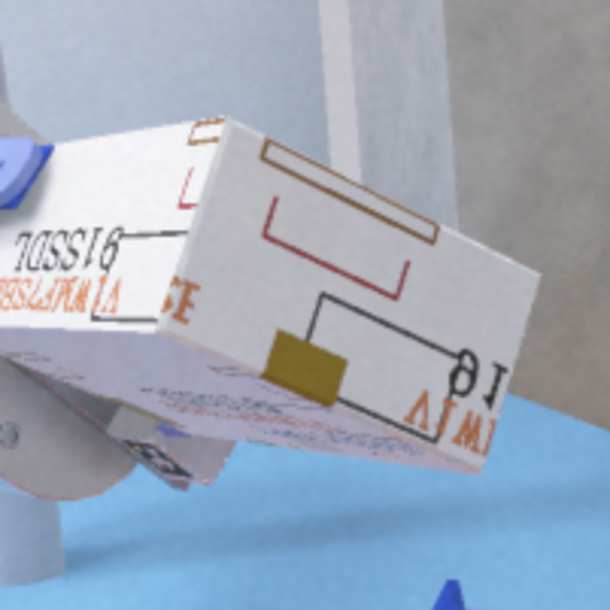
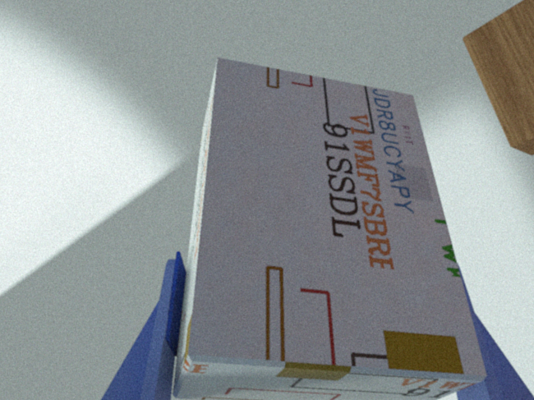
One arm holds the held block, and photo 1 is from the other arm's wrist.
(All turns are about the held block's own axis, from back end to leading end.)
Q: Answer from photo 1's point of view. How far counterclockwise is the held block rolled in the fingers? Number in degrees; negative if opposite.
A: 14

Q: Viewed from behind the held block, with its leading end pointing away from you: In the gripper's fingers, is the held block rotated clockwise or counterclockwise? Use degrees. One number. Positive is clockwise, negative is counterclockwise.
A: 14
